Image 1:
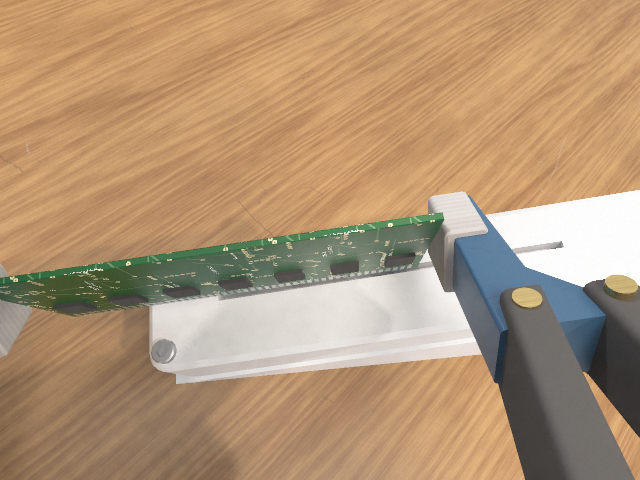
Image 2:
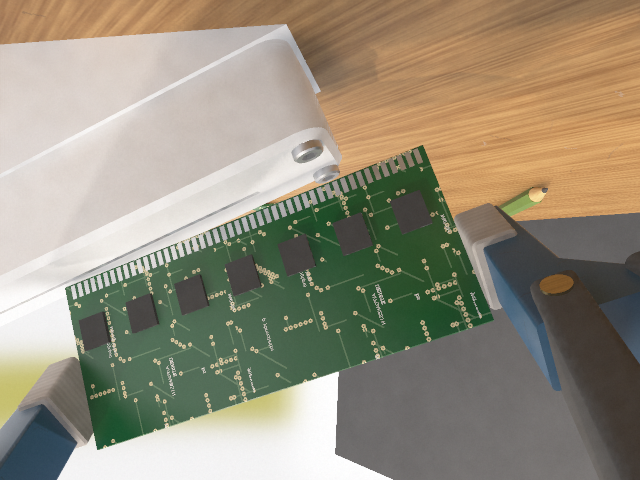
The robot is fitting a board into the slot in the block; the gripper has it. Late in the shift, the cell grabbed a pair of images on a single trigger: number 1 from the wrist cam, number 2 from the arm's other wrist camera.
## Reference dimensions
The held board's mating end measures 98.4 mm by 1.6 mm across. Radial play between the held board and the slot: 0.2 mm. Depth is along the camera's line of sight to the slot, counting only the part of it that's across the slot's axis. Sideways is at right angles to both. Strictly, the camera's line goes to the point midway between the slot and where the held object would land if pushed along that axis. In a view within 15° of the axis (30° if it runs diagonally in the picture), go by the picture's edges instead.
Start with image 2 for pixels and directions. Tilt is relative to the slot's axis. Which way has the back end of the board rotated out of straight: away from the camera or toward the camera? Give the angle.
Toward the camera, 2°
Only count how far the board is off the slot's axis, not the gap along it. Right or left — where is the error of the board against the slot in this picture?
Right
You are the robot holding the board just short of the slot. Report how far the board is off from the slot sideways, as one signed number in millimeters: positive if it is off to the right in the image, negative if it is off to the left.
+36.0 mm
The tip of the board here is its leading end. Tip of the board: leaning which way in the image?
Right
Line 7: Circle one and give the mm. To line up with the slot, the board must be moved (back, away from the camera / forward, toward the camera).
Back, away from the camera, 18.2 mm
